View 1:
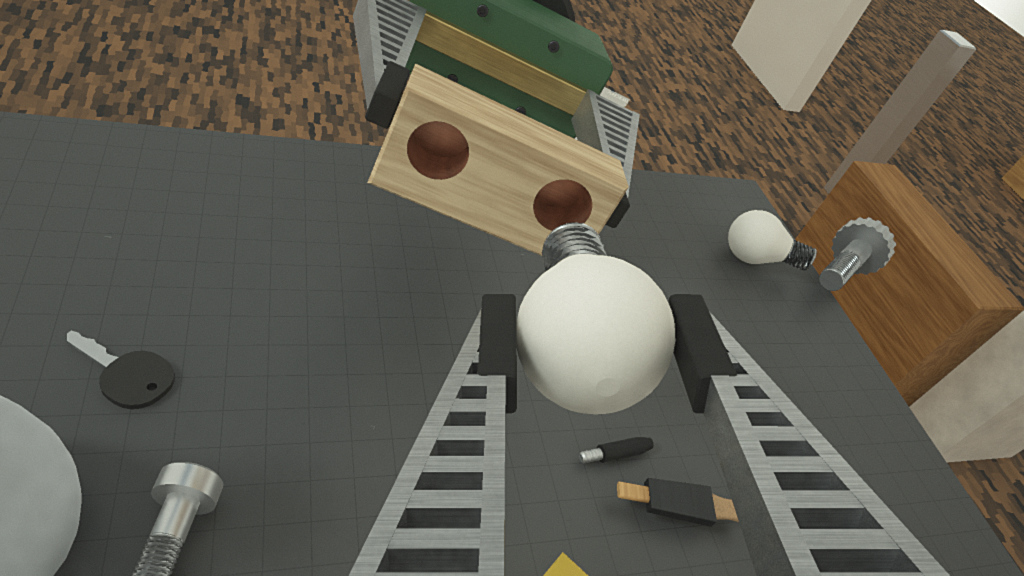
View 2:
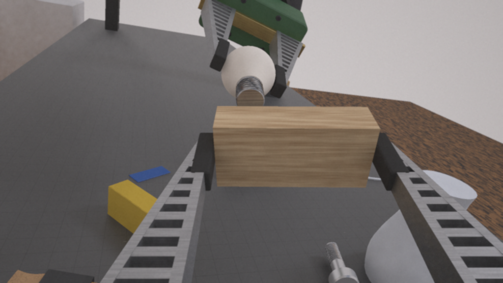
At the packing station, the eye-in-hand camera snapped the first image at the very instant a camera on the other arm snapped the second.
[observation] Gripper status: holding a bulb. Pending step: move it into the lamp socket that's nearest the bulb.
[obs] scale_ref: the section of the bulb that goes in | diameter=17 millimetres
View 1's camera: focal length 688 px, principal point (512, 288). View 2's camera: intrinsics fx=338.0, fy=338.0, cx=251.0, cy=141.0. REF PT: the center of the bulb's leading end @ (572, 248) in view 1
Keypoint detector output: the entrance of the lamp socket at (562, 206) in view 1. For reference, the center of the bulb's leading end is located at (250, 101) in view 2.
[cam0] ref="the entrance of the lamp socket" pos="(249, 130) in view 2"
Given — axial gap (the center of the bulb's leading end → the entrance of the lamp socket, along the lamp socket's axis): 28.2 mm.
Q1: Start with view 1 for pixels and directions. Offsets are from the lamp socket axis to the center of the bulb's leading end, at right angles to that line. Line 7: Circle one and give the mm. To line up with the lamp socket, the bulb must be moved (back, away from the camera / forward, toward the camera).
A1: Back, away from the camera, 1.7 mm

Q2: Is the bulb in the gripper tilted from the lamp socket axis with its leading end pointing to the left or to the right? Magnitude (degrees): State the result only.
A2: left, 3 degrees

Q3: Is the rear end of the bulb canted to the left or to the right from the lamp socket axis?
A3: right
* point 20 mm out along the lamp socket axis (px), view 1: (567, 239)
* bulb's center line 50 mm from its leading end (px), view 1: (602, 368)
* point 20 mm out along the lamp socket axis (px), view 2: (249, 111)
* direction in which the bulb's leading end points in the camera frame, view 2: [0.04, 0.57, -0.82]
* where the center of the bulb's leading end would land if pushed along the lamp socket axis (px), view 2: (249, 126)
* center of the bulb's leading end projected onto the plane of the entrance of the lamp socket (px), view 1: (565, 201)

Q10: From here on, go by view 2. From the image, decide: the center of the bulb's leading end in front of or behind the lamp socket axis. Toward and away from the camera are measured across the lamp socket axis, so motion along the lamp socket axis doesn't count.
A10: in front

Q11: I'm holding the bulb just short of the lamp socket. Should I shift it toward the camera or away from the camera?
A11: I should shift it away from the camera.
